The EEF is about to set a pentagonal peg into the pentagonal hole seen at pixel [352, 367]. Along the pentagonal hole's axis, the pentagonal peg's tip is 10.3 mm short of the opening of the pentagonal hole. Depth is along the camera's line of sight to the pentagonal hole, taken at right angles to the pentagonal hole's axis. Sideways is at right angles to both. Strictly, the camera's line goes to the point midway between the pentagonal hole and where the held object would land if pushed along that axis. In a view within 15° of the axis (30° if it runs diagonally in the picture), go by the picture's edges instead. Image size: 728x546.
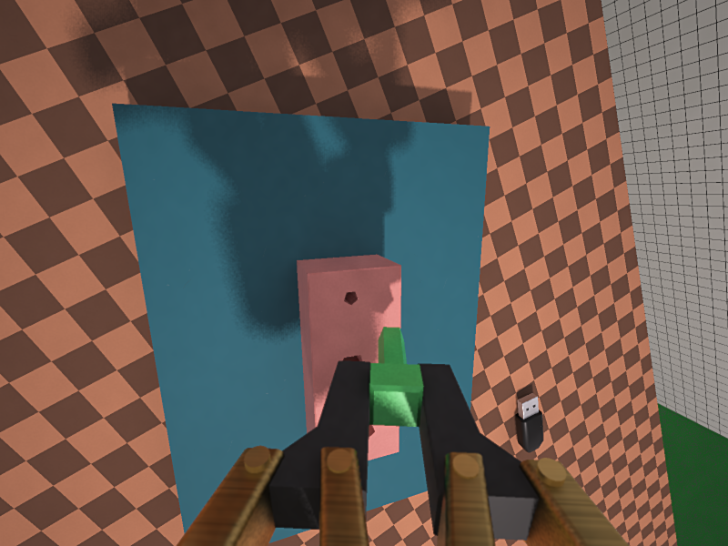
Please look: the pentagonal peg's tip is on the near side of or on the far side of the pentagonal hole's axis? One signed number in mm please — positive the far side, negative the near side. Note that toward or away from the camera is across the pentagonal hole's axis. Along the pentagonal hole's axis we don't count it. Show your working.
Tip at (391, 336), pentagonal hole at (352, 367)
Gap along the axis ≈ 10.3 mm
Pushed straight in, it lands at (379, 325)
Its miss has a component of 14.7 px to the near side
Scale that way ≈ 2.44 px/mm
Offset = 14.7 / 2.44 = 6.0 mm
=> -6.0
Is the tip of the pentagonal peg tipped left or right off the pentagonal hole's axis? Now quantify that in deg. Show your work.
Tip at (391, 336)
30 mm back along its center line: (395, 403)
If it were straight, that would be at (440, 383)
The difference has a component of 47.5 px left
At about 4.11 px/mm, that's 47.5 / 4.11 = 11.6 mm
Its rear end leans asin(11.6 / 30) = 23° that way, so its tip points right
=> right, 23 deg
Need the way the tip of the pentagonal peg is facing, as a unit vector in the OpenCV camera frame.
[0.04, -0.37, 0.93]
